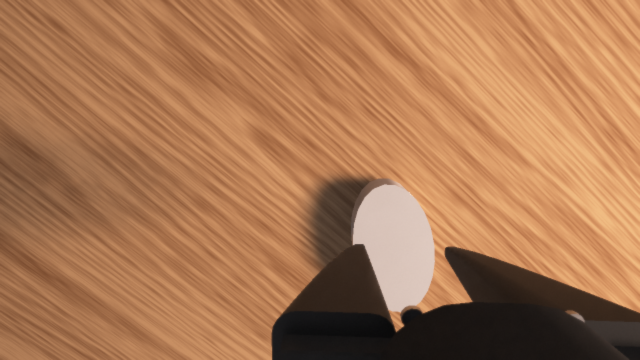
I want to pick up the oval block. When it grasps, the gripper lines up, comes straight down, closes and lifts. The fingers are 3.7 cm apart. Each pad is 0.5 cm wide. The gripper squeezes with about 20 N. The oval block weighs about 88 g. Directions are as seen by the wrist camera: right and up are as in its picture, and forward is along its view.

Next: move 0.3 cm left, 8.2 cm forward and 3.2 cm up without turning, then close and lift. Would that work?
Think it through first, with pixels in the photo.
Open fingertips: (343, 179) and (394, 180)
Their height above the table: 1.0 cm
Way in: a finger hits the oval block at (397, 186).
Answer: No

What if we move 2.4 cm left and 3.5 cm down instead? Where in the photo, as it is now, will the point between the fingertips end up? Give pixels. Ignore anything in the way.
(351, 325)

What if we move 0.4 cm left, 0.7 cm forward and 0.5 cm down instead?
(392, 256)

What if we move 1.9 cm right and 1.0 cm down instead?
(444, 270)
